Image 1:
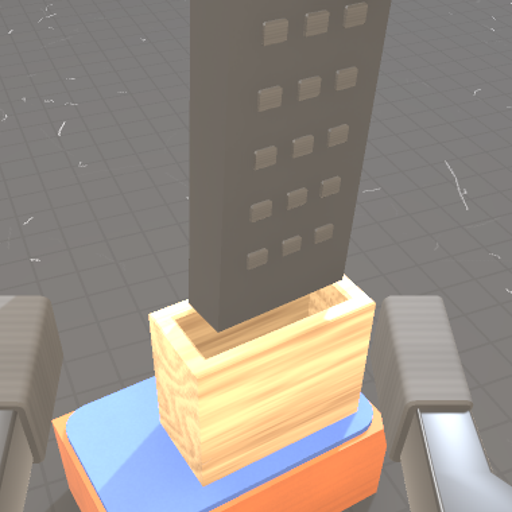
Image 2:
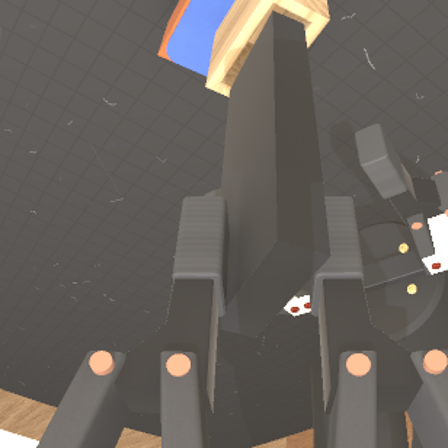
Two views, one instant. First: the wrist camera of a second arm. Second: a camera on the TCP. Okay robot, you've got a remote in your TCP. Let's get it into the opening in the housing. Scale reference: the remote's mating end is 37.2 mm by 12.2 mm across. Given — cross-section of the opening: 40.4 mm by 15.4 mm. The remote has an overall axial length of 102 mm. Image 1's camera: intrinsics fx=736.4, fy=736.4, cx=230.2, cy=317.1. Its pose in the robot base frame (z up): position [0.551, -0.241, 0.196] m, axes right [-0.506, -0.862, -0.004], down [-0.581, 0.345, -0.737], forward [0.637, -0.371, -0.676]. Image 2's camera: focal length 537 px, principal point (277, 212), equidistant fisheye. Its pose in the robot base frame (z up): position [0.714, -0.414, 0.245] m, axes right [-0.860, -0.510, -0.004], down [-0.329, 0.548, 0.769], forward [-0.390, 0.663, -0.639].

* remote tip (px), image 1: (267, 291)
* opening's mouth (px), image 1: (263, 307)
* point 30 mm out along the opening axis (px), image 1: (266, 203)
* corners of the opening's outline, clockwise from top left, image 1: (174, 317), (312, 264), (349, 297), (205, 357)
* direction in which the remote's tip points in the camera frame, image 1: [-0.04, 0.76, 0.65]
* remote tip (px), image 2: (265, 57)
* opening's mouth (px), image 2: (264, 54)
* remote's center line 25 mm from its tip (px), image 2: (265, 96)
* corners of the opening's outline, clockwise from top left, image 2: (274, 4), (311, 24), (256, 99), (221, 83)
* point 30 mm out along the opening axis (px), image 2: (262, 105)
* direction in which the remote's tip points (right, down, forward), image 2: [-0.02, -0.73, 0.68]
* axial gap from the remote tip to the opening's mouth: 4 mm
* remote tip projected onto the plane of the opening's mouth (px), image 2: (265, 51)
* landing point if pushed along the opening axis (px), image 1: (267, 304)

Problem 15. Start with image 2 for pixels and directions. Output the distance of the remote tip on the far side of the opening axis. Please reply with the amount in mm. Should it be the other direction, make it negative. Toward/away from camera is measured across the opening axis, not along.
-1

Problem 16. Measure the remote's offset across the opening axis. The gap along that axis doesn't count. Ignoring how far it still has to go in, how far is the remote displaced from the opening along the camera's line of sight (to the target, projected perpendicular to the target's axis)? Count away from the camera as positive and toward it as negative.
-1 mm

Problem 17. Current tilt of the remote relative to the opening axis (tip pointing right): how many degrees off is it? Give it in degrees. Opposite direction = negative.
-1

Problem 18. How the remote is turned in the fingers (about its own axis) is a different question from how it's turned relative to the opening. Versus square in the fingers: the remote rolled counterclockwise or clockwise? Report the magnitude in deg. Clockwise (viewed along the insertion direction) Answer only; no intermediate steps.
26° clockwise

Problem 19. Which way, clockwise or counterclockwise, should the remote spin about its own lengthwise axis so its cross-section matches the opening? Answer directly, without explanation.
clockwise

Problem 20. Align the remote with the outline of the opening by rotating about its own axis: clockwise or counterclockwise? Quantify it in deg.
4° clockwise

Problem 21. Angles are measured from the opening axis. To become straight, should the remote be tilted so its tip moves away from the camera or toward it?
It should be tilted so its tip moves toward the camera.

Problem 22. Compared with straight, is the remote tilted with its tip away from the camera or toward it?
It's tilted with its tip away from the camera.
